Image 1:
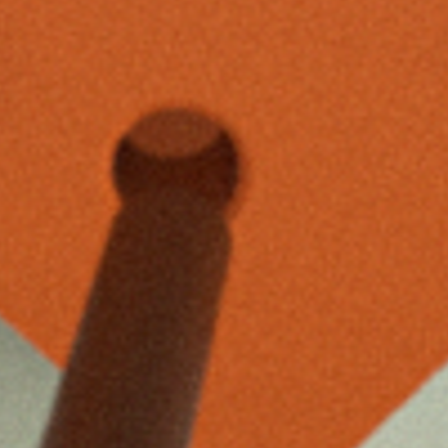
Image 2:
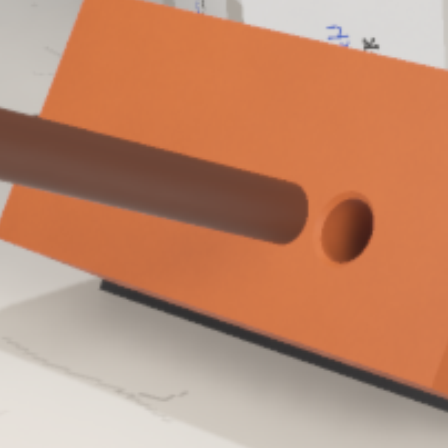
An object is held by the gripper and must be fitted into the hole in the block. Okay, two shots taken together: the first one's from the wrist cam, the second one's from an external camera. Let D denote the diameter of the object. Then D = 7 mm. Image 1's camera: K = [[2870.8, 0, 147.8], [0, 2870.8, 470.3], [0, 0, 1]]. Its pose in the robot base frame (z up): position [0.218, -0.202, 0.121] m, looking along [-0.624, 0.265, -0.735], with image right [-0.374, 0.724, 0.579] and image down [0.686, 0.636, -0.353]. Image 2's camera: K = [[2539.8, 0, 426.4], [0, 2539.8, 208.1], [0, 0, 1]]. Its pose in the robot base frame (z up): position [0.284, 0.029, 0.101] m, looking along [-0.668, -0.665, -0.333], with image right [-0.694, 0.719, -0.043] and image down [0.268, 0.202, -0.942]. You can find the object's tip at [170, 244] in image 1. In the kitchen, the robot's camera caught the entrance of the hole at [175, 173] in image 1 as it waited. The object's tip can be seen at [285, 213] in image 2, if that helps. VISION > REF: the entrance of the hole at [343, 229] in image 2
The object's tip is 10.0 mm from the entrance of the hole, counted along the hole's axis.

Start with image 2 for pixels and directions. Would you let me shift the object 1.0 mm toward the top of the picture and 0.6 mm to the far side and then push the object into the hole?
Not yet. Swing the object's back end 7.6° toward the top of the picture, pivoting on its tip. Then make that move, and slide it straight in.

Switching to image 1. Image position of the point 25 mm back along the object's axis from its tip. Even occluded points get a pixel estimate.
[117, 440]

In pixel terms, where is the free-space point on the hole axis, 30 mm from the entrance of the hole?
[182, 348]

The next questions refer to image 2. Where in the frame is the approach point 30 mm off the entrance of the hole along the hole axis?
[161, 147]

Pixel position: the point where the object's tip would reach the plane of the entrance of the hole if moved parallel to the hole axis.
[343, 239]

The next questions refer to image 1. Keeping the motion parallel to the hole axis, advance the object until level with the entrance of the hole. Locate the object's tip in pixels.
[168, 192]
